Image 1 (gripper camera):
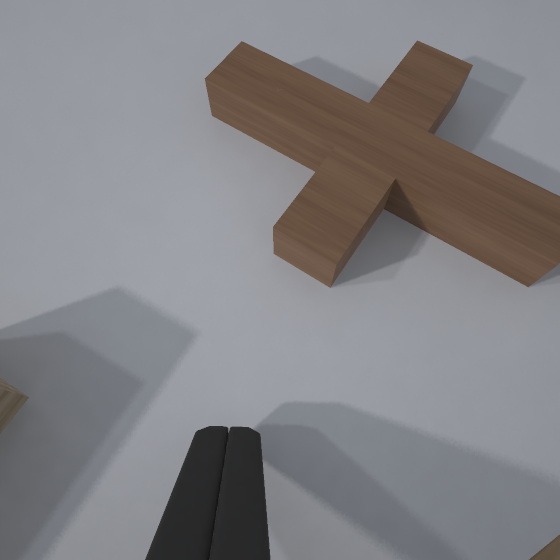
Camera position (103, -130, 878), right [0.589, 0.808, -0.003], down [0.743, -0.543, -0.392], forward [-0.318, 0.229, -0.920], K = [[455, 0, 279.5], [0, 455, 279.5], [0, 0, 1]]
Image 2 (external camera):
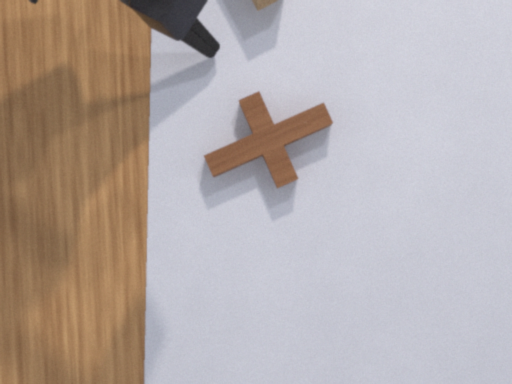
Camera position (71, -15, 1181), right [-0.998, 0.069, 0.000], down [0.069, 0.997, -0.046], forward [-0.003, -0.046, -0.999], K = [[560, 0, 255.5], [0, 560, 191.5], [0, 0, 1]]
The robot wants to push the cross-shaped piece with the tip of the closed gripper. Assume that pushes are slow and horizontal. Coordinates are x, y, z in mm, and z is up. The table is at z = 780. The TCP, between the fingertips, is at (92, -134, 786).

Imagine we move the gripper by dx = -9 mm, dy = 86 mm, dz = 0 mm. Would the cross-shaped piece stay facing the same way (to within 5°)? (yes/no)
no
